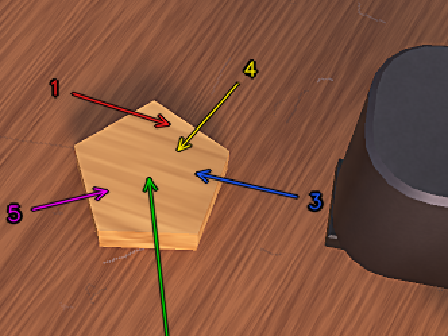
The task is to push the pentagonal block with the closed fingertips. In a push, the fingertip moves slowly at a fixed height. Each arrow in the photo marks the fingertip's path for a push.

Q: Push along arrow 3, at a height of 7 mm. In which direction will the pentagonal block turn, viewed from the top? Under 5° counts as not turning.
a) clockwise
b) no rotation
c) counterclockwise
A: c
